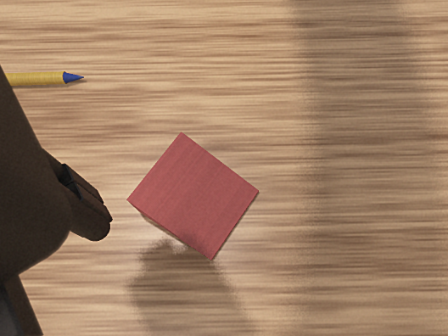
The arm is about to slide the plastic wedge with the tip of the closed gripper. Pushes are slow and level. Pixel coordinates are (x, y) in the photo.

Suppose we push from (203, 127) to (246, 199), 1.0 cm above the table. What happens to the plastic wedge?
It slides, and turns clockwise by about 20° (seen from above).
